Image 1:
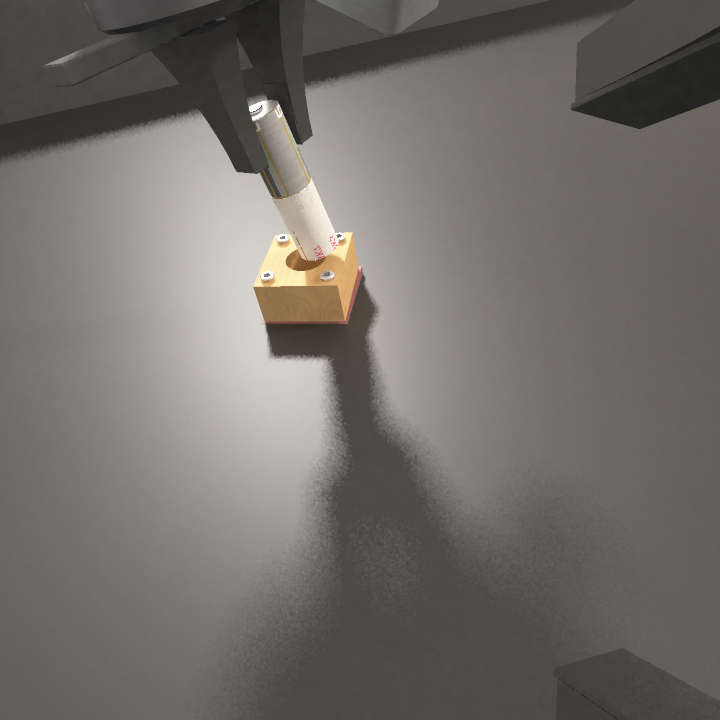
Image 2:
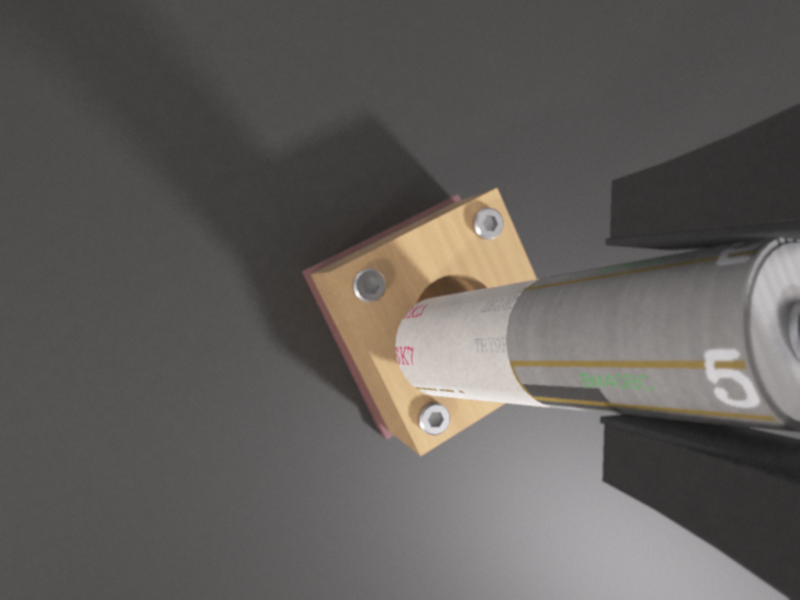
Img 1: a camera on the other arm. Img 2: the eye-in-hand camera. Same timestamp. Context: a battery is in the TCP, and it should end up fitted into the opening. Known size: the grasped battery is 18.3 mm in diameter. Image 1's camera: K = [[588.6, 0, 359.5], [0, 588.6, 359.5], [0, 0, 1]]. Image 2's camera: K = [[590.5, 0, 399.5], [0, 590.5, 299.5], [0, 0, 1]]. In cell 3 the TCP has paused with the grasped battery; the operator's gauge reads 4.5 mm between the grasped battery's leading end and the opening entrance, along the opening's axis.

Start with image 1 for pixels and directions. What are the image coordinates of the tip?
[319, 248]

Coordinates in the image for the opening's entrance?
[305, 258]

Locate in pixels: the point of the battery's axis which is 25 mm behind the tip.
[297, 201]

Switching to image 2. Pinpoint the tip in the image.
[437, 346]

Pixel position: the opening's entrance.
[457, 321]

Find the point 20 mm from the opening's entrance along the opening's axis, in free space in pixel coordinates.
[505, 328]

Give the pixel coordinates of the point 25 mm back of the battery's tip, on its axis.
[523, 342]

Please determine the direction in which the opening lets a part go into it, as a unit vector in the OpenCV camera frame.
[-0.31, -0.02, 0.95]

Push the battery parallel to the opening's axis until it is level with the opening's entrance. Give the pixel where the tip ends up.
[429, 344]

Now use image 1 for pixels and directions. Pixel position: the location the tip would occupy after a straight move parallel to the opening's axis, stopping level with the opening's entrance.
[321, 256]

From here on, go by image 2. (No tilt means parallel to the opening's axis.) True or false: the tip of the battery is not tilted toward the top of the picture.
True

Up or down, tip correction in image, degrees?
Up 8°

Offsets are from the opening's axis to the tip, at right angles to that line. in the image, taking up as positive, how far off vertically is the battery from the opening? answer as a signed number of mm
-5.5 mm

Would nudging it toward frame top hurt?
No

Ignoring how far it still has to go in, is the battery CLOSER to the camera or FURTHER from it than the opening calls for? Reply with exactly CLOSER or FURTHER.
CLOSER

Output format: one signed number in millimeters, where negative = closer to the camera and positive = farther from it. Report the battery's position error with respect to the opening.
-4.9

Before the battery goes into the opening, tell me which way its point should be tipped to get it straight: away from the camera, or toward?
Away

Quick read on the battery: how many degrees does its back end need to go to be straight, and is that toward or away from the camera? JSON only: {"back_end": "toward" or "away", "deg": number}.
{"back_end": "toward", "deg": 8}
